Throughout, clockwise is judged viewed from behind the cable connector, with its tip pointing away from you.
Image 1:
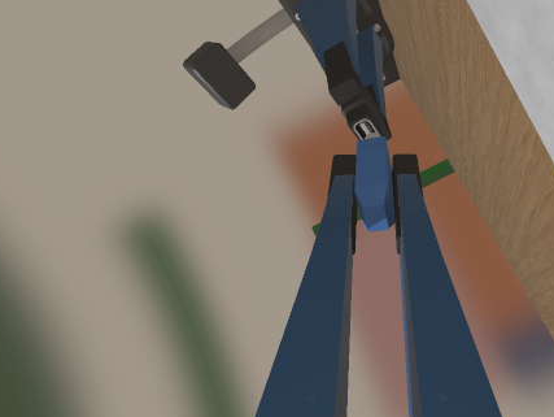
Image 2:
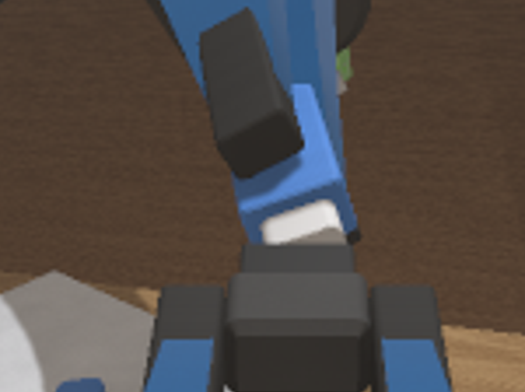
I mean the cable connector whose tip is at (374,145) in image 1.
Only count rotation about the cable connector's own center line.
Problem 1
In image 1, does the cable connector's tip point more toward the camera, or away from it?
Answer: away
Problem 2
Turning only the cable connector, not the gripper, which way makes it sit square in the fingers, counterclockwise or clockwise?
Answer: clockwise
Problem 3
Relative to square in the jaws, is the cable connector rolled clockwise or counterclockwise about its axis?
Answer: counterclockwise
